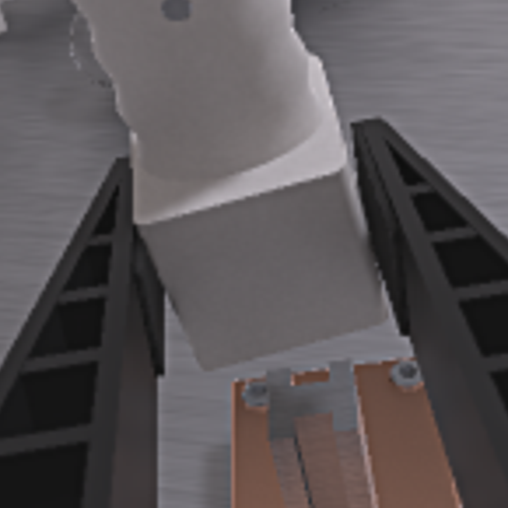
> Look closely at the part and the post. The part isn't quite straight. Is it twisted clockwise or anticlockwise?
anticlockwise
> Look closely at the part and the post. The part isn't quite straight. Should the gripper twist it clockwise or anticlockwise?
clockwise
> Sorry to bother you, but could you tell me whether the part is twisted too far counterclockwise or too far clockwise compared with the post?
Counterclockwise
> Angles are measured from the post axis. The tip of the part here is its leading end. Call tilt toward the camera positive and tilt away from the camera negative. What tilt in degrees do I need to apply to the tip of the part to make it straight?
-3°
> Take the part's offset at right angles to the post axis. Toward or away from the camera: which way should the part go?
Away from the camera
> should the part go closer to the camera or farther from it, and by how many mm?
farther from the camera, 1.5 mm
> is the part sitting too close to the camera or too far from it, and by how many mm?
too close to the camera, 1.5 mm
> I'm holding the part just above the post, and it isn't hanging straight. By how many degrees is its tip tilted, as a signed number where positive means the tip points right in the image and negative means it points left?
6°
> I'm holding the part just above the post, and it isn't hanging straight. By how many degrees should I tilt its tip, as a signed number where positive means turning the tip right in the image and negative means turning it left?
-6°
